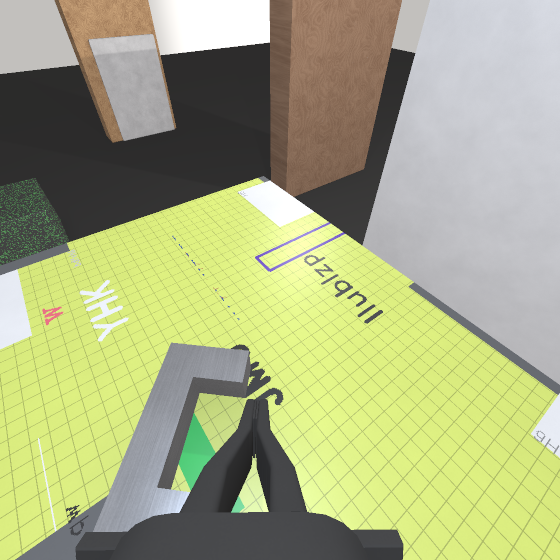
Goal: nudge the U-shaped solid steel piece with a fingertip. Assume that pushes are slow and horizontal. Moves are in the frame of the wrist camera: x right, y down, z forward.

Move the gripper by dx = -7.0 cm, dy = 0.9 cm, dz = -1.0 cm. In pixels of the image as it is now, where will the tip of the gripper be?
(129, 442)

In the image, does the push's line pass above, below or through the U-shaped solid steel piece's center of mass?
Through it

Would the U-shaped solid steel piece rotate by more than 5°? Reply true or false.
false

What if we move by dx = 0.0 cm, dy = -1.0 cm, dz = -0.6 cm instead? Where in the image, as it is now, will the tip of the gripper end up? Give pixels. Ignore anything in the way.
(256, 404)
